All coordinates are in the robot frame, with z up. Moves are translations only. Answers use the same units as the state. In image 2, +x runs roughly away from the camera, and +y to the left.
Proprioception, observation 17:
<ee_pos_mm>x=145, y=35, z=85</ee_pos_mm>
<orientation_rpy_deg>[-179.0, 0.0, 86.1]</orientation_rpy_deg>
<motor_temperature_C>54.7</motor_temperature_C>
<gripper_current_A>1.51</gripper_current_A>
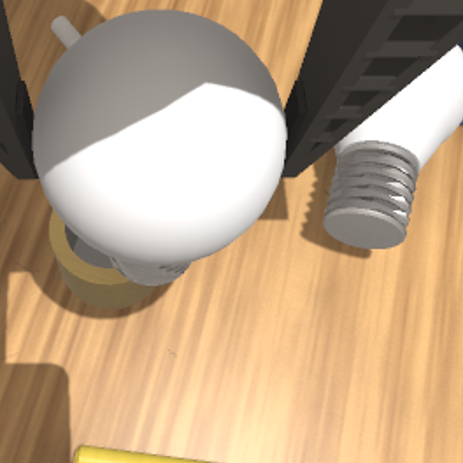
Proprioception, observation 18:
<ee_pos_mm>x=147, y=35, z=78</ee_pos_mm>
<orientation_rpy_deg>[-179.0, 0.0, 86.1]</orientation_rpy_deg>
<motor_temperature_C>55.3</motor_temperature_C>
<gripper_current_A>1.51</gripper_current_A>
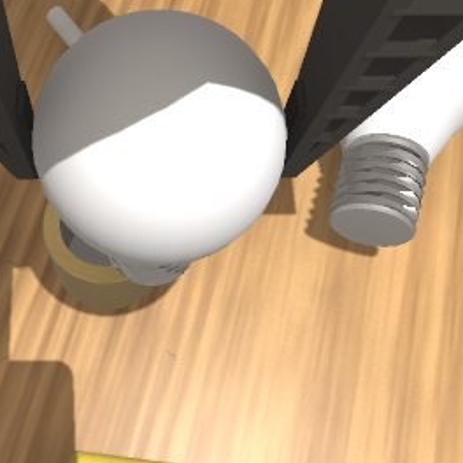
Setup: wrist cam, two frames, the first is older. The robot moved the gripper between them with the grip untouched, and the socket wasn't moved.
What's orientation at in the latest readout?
[-179.0, 0.0, 86.1]
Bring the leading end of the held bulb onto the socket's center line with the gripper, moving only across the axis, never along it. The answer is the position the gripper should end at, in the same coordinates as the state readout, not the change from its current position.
x=156, y=48, z=78
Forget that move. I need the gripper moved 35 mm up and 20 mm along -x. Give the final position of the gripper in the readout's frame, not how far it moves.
x=127, y=35, z=113
